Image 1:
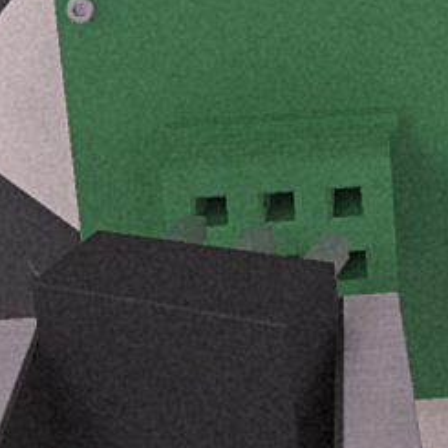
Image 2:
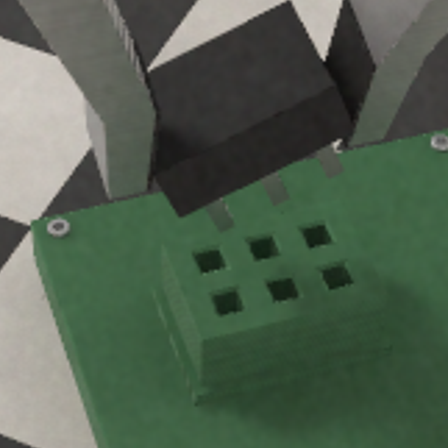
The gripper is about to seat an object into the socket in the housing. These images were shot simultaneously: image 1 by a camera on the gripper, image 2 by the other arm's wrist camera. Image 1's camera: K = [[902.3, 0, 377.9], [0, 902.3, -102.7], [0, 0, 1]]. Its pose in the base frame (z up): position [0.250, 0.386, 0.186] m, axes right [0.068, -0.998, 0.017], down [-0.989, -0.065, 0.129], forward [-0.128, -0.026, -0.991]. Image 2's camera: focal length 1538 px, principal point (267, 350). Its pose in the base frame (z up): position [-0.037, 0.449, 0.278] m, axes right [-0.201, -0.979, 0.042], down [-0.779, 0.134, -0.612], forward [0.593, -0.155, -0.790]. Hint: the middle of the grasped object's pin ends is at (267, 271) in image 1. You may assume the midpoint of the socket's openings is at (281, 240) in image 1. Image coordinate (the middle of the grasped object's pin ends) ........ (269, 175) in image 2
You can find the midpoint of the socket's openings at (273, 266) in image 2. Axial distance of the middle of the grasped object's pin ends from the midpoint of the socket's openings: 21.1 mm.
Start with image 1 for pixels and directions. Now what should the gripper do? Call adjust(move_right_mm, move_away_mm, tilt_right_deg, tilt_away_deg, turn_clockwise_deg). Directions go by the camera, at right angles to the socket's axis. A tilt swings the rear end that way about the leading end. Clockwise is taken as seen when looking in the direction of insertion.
adjust(1.3, 6.1, 20, -6, 0)
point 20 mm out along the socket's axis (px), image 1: (270, 305)
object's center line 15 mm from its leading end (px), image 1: (218, 329)
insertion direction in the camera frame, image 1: [-0.02, -0.13, 0.99]
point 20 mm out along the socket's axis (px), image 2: (278, 201)
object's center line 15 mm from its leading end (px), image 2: (246, 130)
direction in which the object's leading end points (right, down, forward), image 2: [0.30, 0.48, 0.82]
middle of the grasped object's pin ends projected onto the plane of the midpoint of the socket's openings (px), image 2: (264, 245)
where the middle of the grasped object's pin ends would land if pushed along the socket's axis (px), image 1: (280, 207)
